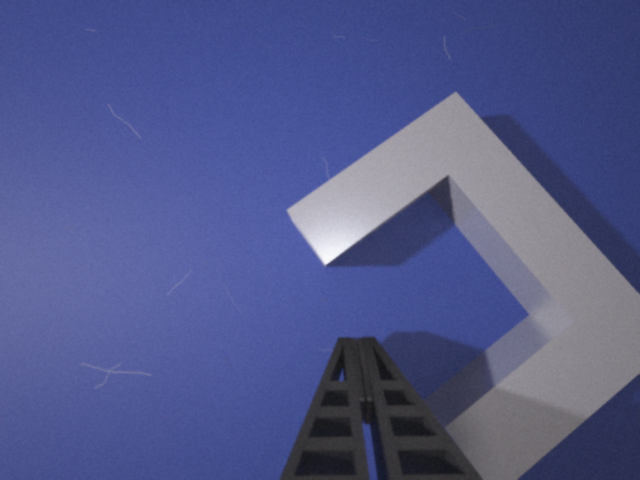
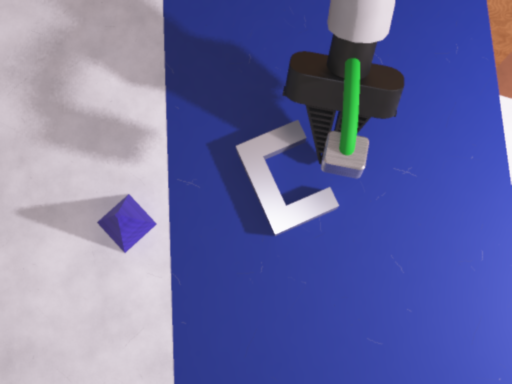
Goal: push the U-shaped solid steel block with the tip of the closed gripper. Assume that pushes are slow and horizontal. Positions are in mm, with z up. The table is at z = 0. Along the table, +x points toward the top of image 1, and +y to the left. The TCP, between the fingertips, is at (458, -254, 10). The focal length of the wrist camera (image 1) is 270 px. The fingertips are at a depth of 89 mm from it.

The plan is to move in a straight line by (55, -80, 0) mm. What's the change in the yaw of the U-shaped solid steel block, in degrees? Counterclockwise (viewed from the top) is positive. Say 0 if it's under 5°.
0
